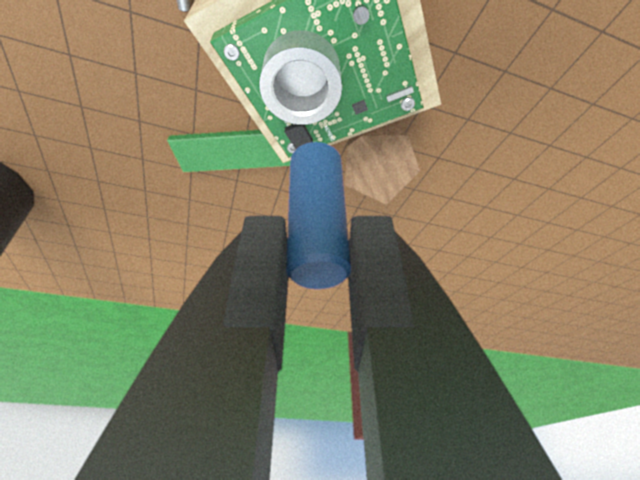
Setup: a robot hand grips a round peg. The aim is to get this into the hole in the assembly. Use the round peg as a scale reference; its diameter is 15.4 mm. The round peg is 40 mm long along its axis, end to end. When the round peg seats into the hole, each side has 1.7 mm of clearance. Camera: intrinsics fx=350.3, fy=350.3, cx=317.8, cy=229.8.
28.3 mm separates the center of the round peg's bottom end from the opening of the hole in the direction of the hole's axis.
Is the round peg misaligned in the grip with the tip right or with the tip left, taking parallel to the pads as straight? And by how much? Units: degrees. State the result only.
1 deg left
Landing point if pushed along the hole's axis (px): (315, 106)
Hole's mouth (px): (300, 89)
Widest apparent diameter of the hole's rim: 56 px
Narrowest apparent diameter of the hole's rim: 51 px
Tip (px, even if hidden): (315, 160)
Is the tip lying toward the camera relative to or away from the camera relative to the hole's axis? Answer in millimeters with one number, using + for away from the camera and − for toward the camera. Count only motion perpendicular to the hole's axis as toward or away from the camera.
+6.3
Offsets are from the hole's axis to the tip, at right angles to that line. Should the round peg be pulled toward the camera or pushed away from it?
pulled
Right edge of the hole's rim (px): (328, 90)
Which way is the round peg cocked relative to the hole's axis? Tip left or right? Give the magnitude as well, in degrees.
1 deg left
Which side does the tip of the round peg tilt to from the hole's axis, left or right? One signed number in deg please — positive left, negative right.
+1
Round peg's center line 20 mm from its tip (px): (317, 209)
